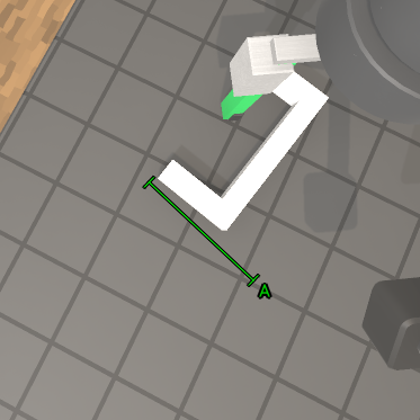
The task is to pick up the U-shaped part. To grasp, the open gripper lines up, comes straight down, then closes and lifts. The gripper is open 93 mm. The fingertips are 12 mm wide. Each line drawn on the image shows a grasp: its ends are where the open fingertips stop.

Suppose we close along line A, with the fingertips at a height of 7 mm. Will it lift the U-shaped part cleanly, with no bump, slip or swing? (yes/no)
no
